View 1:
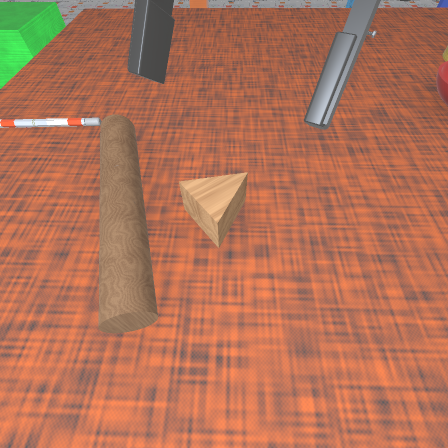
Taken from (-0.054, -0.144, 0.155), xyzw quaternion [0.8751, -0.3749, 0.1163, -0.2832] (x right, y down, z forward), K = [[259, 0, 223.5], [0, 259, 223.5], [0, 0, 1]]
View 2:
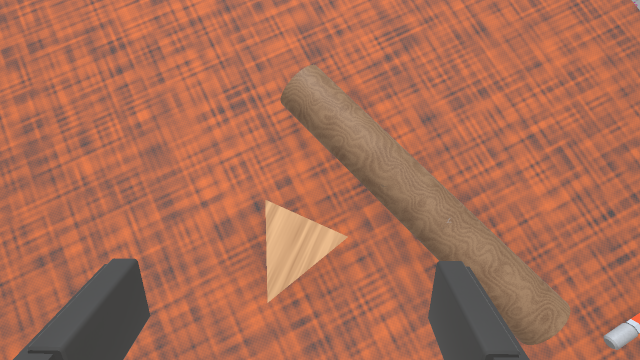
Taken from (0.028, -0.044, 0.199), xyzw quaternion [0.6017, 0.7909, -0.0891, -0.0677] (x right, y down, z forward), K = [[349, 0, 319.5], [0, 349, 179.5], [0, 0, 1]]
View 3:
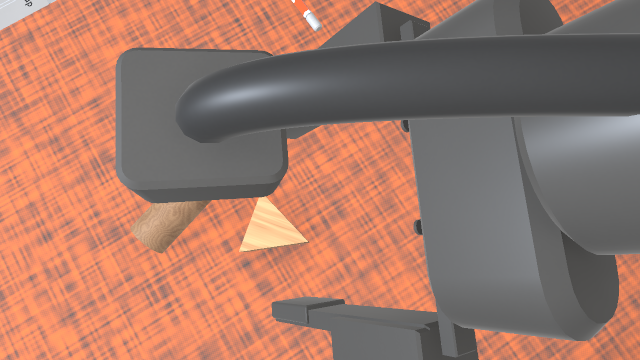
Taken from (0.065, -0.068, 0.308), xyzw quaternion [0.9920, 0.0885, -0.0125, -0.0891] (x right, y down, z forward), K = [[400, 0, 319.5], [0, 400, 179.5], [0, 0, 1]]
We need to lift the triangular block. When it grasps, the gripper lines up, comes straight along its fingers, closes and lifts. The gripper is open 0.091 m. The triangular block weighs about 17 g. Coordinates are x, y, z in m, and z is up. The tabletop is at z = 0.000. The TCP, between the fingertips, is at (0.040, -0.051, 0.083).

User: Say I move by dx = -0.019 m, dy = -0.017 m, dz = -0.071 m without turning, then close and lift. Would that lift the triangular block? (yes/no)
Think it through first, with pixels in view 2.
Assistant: Open fingertips: (194, 233) and (366, 235)
Their height above the table: 0.012 m
Way in: clear.
The fingers overlap it by 0.029 m from their tips.
Width at the pads: 0.040 m
Once gripped, the pads press on it head-on.
Weight: about 17 g
Center of mass: (295, 246)
The pads can hold that.
Answer: yes

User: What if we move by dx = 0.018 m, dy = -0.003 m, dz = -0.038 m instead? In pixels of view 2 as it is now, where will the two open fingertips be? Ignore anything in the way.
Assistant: (165, 323) and (385, 324)

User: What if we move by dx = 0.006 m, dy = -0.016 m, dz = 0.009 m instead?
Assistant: (70, 295) and (382, 298)

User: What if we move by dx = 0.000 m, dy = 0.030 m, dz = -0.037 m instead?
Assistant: (256, 301) and (475, 303)

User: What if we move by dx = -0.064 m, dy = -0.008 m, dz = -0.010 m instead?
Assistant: (200, 114) and (436, 115)

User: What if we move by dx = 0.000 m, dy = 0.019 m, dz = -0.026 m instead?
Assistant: (224, 297) and (460, 299)
